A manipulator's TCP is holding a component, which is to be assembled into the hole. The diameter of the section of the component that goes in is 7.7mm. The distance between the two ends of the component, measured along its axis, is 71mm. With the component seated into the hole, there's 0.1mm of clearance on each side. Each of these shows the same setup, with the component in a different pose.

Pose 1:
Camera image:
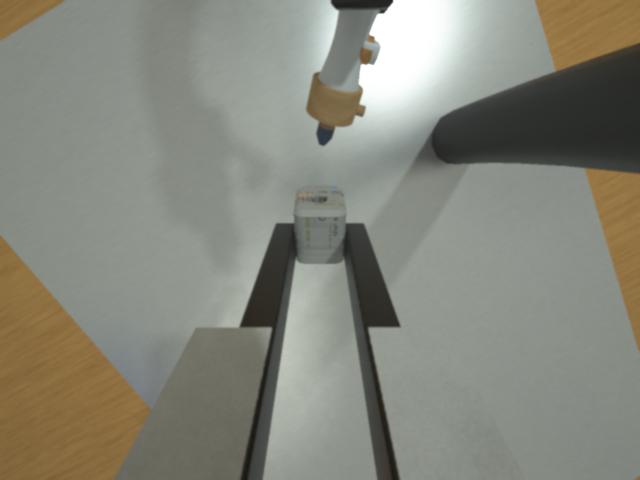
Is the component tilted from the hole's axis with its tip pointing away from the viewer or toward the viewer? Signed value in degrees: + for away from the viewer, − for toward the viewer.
11
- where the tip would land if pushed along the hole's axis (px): (321,190)
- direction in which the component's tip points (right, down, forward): [-0.24, 0.67, 0.70]

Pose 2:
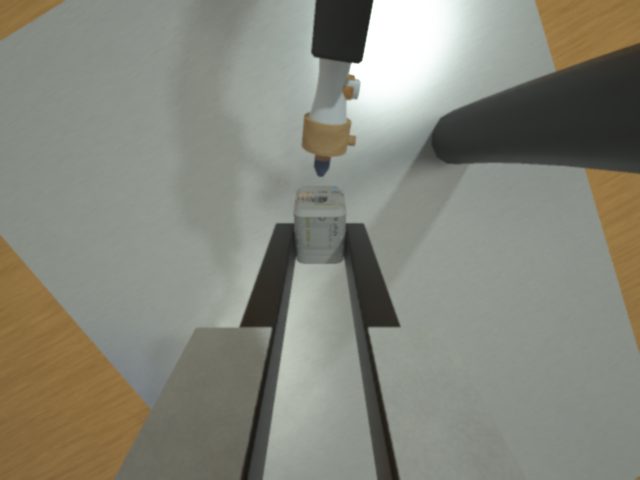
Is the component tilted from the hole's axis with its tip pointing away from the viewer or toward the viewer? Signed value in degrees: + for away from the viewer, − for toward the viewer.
2
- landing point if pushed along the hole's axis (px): (320,190)
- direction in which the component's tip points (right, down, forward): [-0.12, 0.79, 0.61]

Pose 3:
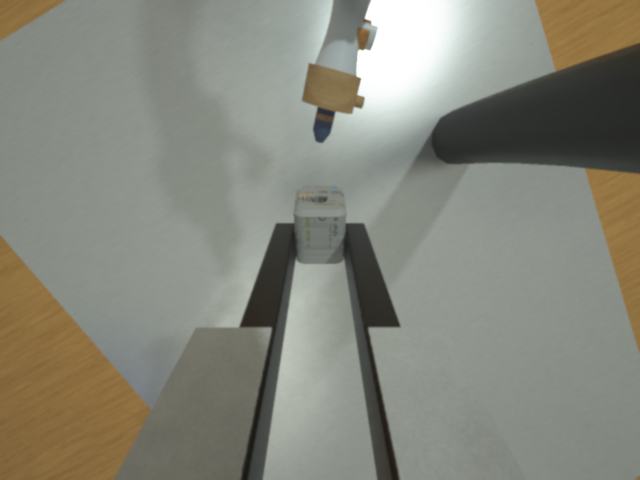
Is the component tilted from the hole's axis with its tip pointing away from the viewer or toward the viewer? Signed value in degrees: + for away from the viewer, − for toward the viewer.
-6
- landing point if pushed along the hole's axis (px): (319,199)
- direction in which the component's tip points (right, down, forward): [-0.23, 0.85, 0.48]

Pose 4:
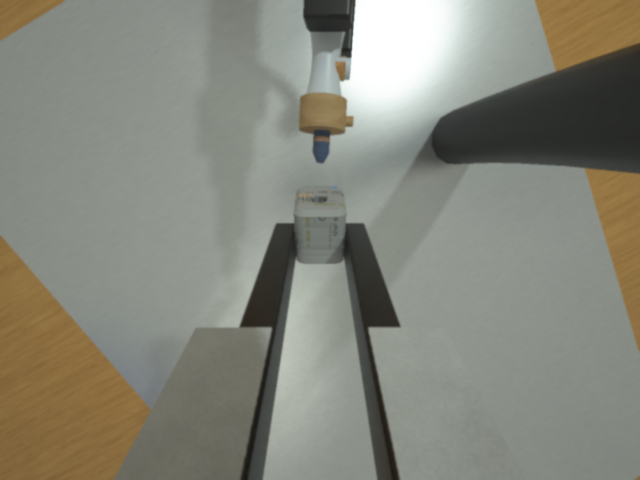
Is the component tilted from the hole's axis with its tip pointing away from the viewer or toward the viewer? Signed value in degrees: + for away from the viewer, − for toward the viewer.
-25
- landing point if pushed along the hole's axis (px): (320,195)
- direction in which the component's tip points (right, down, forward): [-0.06, 0.98, 0.18]

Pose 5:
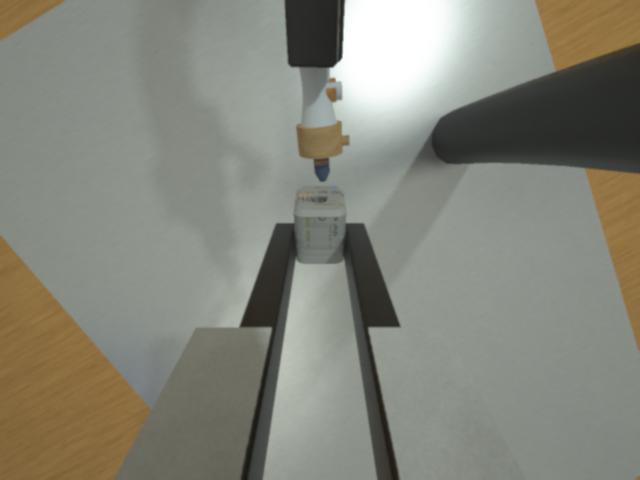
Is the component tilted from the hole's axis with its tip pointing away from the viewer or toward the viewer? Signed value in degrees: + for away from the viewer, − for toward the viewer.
-4
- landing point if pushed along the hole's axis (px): (322,189)
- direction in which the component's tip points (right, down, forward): [0.07, 0.85, 0.51]

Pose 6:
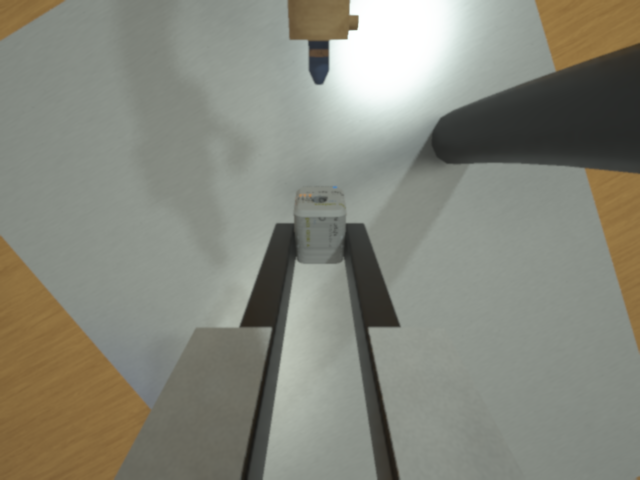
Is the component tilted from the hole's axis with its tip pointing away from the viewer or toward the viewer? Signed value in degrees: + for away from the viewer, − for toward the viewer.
0
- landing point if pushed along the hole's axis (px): (319,199)
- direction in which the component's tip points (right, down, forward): [0.00, 0.81, 0.58]

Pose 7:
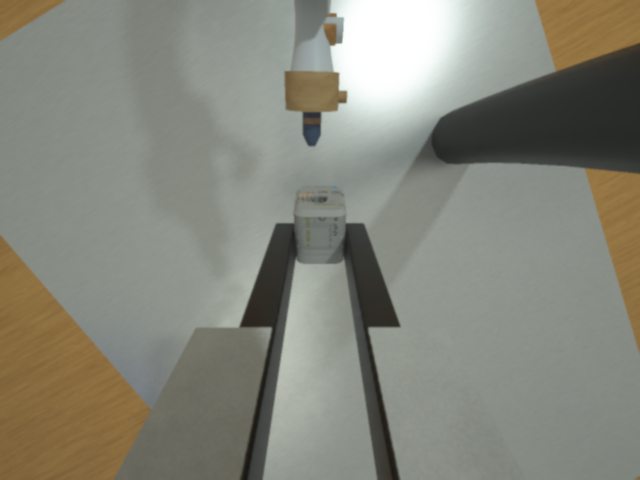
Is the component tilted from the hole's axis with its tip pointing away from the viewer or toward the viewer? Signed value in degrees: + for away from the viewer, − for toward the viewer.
-7
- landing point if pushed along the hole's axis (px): (312,200)
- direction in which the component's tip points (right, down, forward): [-0.02, 0.88, 0.48]

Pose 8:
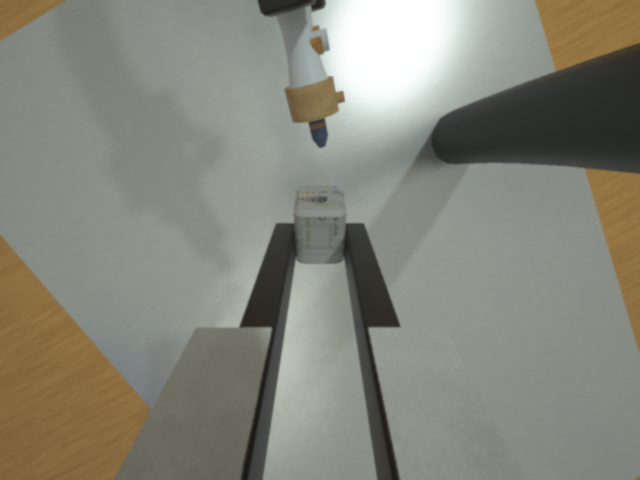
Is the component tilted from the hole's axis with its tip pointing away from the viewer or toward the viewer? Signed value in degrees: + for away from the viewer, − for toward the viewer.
-1
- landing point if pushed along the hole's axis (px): (321,189)
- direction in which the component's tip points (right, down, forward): [0.21, 0.81, 0.55]
